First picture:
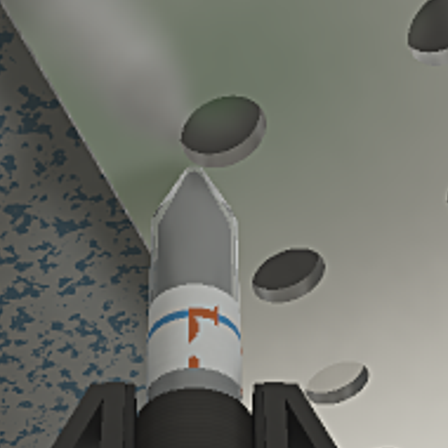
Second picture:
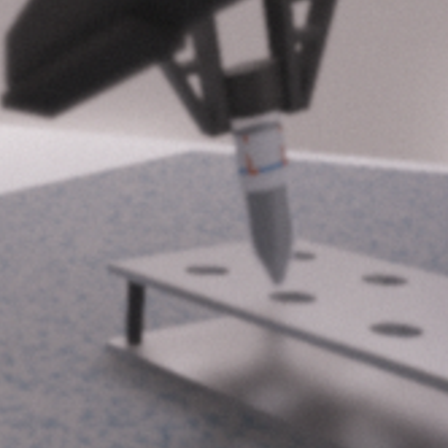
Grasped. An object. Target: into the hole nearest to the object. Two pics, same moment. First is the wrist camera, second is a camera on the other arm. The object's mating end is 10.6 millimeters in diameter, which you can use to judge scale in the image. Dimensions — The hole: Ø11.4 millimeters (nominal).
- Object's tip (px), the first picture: [194, 173]
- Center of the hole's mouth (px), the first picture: [223, 132]
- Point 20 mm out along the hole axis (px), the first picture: [267, 241]
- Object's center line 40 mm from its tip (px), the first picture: [194, 424]
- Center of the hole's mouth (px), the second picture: [292, 297]
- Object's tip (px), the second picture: [279, 286]
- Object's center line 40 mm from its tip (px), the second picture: [254, 111]
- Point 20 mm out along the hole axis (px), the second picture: [301, 211]
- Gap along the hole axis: 4 mm
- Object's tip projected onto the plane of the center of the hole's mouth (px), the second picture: [277, 301]
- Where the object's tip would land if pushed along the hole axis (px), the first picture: [187, 155]
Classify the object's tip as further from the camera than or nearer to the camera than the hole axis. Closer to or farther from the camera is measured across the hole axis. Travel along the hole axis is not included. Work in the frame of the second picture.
Nearer
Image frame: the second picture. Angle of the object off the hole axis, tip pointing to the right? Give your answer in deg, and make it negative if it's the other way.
+12.8
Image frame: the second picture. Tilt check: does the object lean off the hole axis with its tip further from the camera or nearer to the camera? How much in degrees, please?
Further, 5.9 degrees
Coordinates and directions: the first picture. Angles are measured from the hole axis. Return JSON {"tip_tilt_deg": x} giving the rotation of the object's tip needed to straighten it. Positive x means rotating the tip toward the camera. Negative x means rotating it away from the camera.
{"tip_tilt_deg": 4.3}
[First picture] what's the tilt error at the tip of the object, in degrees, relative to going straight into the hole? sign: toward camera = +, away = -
-4.3°
